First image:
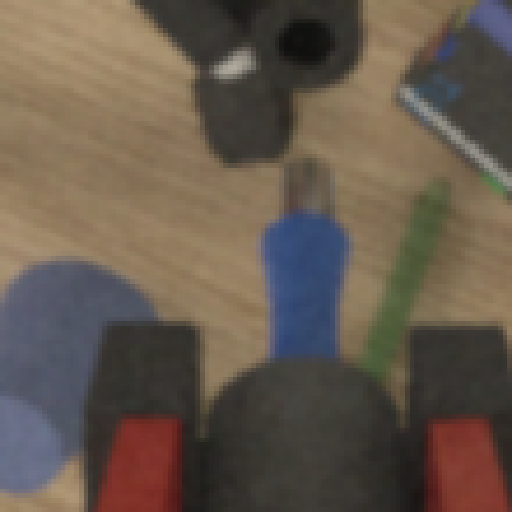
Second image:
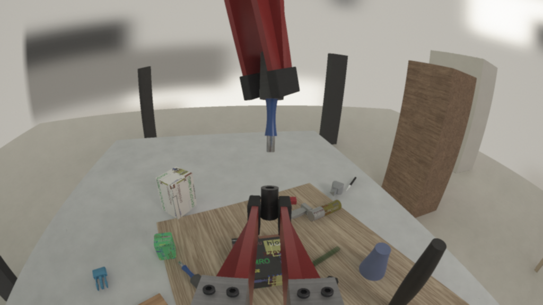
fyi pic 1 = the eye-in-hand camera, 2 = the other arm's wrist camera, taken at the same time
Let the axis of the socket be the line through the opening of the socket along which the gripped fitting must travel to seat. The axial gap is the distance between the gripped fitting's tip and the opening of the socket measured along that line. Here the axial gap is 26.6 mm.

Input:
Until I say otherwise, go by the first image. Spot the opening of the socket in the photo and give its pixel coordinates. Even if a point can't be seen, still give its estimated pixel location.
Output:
(306, 43)
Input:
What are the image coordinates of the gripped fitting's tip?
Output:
(305, 179)
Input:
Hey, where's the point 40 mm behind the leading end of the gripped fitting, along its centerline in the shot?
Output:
(303, 446)
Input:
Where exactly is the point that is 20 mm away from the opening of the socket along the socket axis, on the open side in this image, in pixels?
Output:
(305, 143)
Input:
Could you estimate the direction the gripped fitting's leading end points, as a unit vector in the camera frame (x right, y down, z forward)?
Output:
[0.02, -0.46, 0.89]
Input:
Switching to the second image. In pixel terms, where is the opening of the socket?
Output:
(269, 187)
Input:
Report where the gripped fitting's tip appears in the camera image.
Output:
(270, 151)
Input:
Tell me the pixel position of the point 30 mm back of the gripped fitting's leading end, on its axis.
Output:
(271, 110)
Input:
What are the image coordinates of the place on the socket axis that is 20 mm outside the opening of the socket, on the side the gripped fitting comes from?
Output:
(270, 160)
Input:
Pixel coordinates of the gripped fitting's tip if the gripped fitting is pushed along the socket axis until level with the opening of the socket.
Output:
(269, 187)
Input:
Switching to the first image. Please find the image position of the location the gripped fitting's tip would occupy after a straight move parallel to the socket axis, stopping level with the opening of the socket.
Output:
(306, 43)
